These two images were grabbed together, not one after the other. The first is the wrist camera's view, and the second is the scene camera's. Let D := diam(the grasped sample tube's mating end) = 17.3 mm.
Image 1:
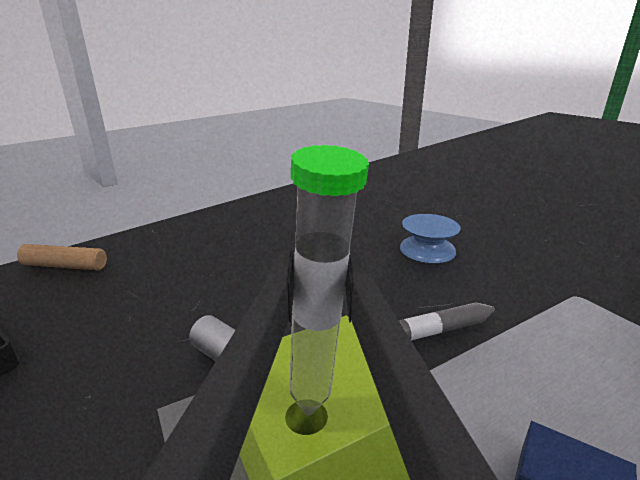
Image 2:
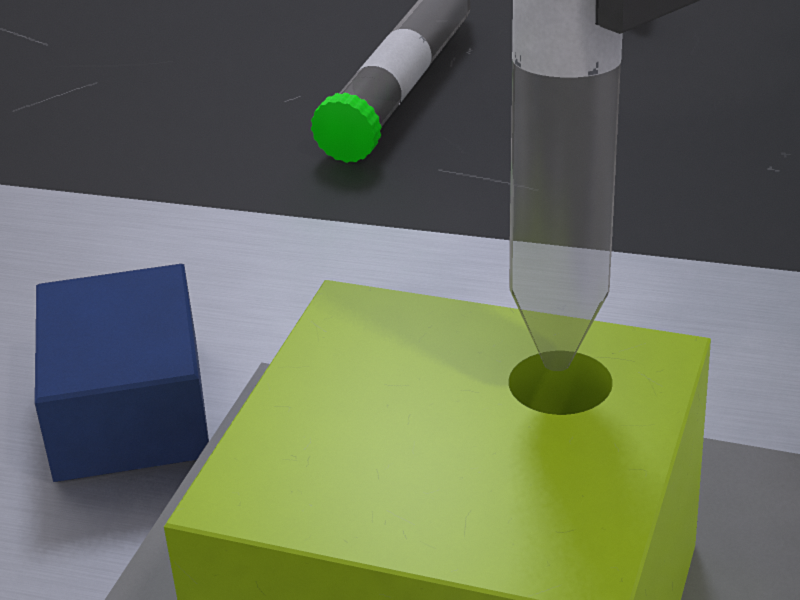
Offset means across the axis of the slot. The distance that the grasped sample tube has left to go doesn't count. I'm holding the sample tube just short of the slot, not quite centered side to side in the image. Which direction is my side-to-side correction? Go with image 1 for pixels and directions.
Leftward.
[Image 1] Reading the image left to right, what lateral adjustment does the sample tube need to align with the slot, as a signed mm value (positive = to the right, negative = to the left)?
-0.9 mm
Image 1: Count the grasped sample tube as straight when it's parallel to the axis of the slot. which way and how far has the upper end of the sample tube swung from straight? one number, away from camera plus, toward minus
-6°
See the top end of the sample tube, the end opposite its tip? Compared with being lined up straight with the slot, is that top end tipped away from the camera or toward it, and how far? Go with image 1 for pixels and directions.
Toward the camera, 6 degrees.
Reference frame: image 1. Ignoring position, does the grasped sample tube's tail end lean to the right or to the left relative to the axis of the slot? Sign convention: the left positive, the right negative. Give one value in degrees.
-4
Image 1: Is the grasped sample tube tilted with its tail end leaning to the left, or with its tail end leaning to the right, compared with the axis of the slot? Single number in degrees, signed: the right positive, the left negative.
4
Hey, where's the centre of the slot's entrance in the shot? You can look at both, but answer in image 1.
(306, 416)
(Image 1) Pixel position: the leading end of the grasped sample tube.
(308, 410)
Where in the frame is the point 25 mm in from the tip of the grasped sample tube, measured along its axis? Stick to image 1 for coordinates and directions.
(311, 372)
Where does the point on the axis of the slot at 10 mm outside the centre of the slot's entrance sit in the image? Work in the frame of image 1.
(306, 399)
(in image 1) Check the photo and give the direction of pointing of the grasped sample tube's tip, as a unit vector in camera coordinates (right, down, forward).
[-0.07, 0.83, 0.55]
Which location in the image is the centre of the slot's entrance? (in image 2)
(560, 381)
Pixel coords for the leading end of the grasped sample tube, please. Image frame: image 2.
(556, 364)
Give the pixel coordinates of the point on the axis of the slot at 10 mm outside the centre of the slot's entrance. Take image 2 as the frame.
(560, 336)
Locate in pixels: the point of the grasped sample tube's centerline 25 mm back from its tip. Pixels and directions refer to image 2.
(560, 237)
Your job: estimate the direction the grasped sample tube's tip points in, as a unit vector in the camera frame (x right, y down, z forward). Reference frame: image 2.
[0.02, 0.88, 0.47]
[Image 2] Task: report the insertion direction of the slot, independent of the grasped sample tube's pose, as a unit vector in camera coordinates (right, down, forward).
[0.05, 0.82, 0.57]
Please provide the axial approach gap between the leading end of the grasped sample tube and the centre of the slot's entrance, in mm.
3.4
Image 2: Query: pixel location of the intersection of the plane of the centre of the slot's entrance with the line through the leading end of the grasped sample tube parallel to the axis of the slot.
(556, 379)
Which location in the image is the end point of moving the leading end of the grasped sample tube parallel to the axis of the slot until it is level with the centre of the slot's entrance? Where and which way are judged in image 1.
(308, 416)
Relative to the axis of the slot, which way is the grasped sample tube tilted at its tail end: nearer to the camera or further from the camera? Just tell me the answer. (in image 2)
Further
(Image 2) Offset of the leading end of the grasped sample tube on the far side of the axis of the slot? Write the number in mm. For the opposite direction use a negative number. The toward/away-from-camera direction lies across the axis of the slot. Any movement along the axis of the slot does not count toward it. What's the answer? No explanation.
0.6
